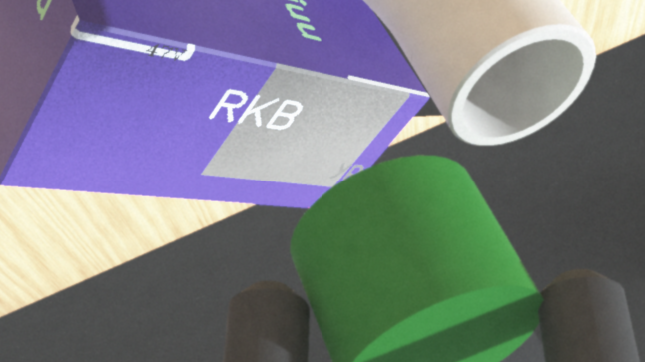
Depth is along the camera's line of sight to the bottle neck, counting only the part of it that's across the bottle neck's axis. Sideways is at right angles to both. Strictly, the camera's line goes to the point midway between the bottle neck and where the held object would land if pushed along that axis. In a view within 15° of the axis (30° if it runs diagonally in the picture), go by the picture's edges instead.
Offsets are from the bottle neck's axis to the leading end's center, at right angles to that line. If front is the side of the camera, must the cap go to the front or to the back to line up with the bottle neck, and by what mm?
To the front, 0.8 mm.

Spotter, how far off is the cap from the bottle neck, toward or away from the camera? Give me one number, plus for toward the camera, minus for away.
-0.8 mm

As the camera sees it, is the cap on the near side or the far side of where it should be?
the far side

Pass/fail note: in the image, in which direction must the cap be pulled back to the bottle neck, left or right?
Right

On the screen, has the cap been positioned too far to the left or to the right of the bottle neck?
It has been positioned too far to the left.
